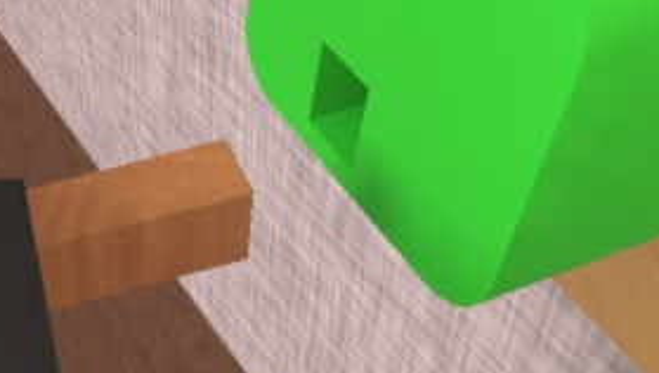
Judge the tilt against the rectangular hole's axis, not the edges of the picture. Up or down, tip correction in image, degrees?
Up 4°

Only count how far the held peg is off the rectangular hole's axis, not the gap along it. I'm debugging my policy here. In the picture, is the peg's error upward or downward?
Downward

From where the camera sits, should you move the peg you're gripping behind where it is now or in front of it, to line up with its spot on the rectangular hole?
Behind

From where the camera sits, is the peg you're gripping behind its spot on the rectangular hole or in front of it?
In front

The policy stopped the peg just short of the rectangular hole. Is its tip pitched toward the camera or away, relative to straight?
Its tip is pitched toward the camera.
